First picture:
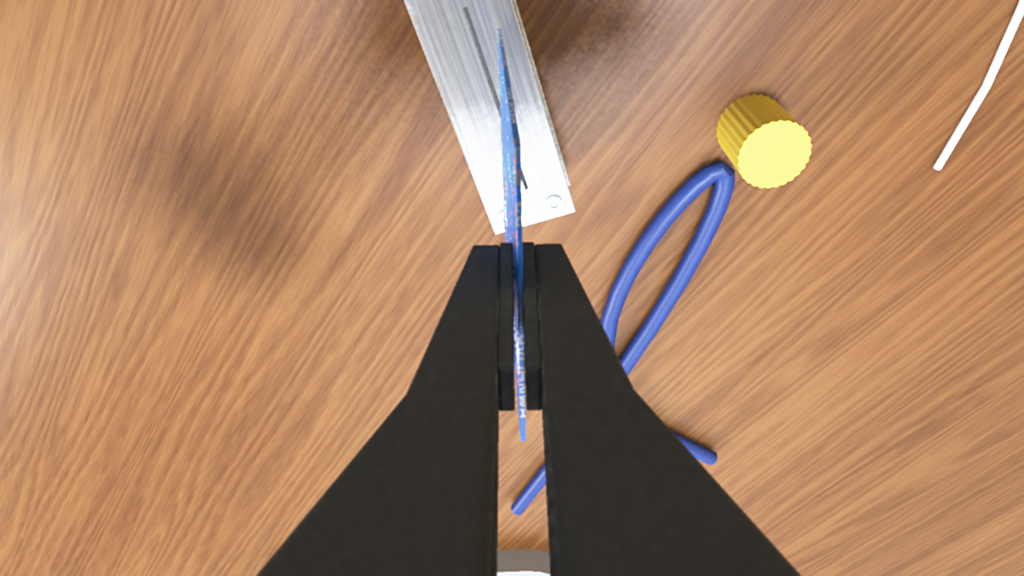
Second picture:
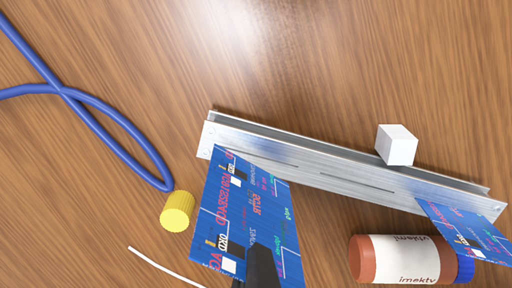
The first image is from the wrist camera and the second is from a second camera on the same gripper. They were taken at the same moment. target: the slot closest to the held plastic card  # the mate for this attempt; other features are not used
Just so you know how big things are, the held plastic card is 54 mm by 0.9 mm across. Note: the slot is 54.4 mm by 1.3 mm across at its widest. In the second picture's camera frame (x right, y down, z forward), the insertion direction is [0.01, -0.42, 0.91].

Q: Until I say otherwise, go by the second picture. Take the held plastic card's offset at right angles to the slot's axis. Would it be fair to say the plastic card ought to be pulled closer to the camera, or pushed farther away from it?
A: pushed
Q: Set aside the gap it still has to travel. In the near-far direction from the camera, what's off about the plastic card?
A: It's too near the camera.
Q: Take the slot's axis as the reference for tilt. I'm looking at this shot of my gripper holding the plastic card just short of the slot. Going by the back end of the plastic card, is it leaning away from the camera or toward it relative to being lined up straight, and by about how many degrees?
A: Away from the camera, 3.5°
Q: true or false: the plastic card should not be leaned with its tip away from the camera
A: false
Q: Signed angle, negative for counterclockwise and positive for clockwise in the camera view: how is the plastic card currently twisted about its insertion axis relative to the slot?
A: 16.8°
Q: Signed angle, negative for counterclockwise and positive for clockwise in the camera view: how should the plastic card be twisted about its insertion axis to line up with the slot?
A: -16.8°
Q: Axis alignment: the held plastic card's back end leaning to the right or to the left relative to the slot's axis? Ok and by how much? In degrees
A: 1.0° right
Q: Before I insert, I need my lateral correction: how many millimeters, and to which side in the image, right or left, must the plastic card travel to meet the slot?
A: 3.9 mm, right
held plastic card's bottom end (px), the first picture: (502, 135)
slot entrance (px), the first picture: (498, 105)
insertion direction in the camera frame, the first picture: [0.00, -0.57, 0.83]
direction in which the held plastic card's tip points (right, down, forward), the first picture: [-0.04, -0.52, 0.85]
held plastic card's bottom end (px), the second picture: (252, 164)
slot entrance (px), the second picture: (258, 156)
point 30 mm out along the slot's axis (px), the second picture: (258, 180)
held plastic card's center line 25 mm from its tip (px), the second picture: (252, 188)
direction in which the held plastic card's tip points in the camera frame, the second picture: [-0.01, -0.48, 0.88]
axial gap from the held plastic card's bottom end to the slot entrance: 12.6 mm
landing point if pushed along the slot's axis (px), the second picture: (252, 155)
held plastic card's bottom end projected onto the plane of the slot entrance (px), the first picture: (503, 119)
